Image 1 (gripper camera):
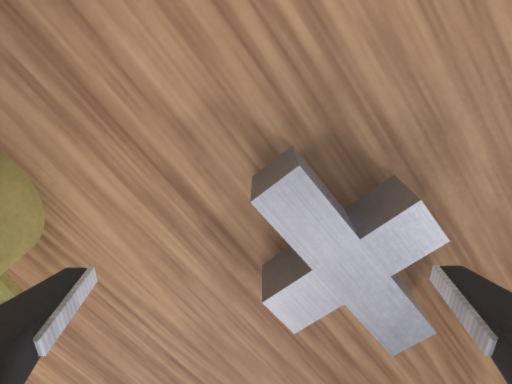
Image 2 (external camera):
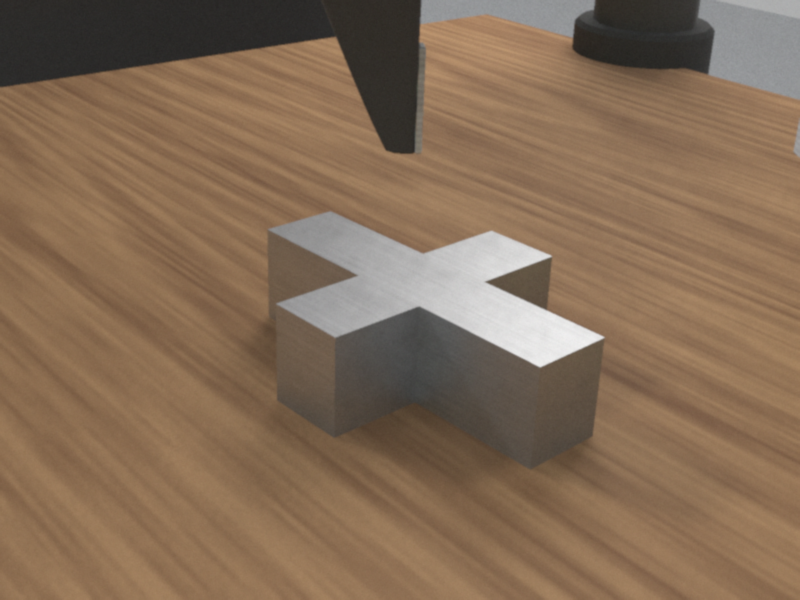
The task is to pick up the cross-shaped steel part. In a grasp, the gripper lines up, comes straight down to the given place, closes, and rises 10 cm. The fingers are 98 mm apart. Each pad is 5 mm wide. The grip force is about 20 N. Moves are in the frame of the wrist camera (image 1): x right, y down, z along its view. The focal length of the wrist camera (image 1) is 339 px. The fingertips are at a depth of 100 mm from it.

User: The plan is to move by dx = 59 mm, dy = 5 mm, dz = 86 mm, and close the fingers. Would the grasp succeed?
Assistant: Yes
